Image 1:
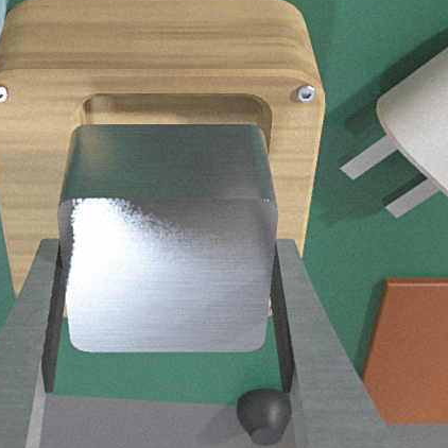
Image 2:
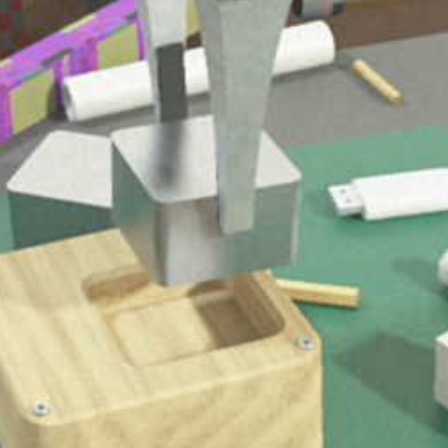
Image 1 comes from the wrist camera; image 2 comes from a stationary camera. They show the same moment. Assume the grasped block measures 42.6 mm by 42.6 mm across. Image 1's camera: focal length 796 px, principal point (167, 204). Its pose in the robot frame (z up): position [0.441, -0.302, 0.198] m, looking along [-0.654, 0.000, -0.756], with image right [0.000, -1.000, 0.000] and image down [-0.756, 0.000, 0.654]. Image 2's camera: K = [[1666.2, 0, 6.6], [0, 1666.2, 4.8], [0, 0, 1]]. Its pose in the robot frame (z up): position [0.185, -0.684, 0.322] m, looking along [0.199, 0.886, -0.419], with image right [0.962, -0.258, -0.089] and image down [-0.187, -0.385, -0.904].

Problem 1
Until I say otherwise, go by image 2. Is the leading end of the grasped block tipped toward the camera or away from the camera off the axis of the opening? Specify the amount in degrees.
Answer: toward, 1 degree
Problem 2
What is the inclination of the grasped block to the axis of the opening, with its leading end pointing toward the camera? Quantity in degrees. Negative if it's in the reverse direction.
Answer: 1
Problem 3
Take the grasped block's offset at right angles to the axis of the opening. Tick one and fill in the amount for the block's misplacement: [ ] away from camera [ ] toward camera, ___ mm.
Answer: Away from camera, 3.5 mm
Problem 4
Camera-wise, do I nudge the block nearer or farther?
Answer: nearer
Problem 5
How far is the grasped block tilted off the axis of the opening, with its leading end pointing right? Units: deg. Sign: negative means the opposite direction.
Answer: -3
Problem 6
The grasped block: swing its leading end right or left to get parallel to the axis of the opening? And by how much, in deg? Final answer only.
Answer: right, 3 degrees
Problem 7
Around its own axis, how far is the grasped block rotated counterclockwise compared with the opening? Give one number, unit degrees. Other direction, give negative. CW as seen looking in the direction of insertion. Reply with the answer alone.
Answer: 0
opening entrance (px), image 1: (171, 174)
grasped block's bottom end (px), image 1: (167, 202)
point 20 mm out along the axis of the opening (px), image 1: (171, 226)
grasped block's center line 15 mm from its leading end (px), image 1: (167, 244)
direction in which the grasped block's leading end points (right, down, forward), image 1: [0.00, -0.61, 0.79]
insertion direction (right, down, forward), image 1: [0.00, -0.65, 0.76]
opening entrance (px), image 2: (180, 303)
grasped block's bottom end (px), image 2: (202, 236)
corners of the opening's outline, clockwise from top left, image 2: (82, 279), (224, 246), (284, 329), (131, 366)
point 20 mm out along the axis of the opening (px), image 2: (177, 245)
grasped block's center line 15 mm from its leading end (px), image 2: (202, 191)
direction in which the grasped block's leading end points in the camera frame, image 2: [0.03, 0.91, 0.41]
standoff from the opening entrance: 20.3 mm
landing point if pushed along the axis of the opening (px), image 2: (204, 295)
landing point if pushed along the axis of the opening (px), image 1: (167, 149)
